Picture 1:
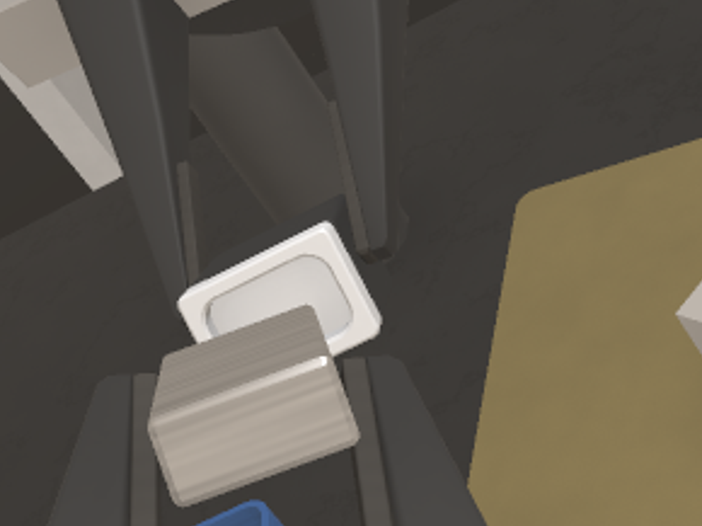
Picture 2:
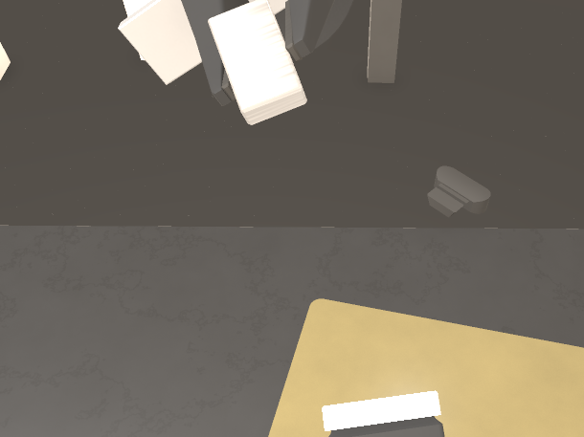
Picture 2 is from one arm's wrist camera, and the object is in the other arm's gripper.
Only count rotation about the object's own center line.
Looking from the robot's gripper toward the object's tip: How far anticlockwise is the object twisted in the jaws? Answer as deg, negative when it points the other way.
16

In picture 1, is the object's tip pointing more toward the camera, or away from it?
away
